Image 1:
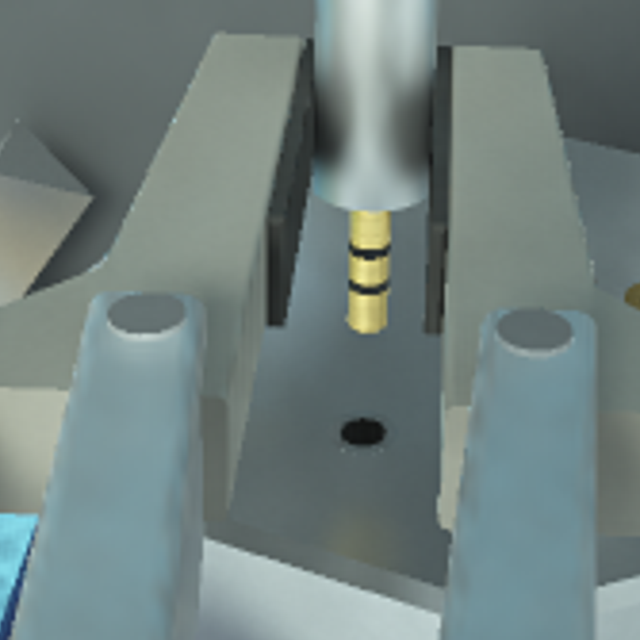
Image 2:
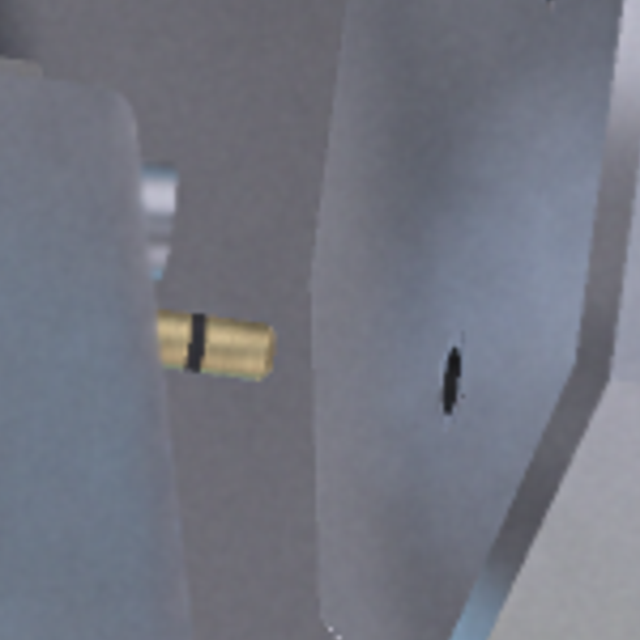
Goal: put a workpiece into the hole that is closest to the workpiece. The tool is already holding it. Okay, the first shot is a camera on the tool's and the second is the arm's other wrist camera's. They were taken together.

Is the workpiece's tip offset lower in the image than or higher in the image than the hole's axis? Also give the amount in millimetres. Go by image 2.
Higher, 0.3 mm
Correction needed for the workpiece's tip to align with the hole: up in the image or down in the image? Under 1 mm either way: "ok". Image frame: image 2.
ok
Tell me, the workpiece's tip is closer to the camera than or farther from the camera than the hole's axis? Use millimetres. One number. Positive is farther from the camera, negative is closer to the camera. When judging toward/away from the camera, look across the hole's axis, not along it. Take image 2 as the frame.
0.7
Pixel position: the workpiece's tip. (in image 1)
(367, 326)
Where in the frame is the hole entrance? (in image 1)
(363, 432)
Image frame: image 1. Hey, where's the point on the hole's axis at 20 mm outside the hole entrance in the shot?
(369, 243)
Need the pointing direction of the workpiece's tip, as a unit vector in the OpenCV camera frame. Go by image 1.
[-0.06, 0.92, 0.39]
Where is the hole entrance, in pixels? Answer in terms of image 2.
(452, 380)
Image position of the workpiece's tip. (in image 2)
(272, 353)
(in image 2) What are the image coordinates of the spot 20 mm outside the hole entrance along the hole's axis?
(123, 341)
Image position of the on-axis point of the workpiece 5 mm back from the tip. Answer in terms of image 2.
(190, 342)
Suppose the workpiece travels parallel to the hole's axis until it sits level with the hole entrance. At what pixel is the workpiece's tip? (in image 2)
(450, 374)
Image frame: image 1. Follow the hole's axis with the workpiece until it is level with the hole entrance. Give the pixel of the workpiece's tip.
(363, 427)
